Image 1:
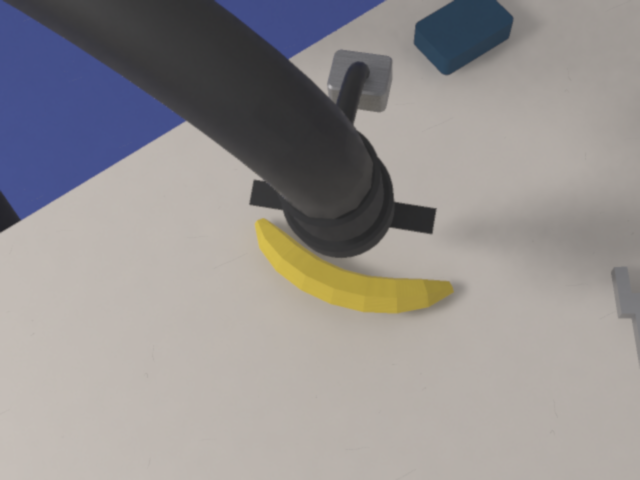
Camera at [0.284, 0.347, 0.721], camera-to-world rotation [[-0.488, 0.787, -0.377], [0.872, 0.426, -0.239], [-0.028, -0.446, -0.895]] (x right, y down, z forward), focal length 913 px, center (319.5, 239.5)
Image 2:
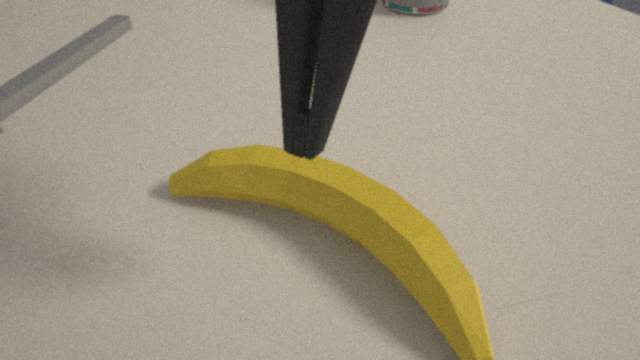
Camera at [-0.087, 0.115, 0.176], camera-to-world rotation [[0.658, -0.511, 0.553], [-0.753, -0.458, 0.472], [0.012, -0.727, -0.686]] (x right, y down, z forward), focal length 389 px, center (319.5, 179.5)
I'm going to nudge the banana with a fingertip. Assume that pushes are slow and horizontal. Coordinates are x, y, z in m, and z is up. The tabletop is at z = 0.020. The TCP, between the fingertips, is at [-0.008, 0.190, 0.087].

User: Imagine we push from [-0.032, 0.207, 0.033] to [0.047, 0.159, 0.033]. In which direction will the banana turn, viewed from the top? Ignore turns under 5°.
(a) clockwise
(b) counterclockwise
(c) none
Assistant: b

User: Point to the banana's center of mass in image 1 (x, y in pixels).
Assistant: [341, 278]
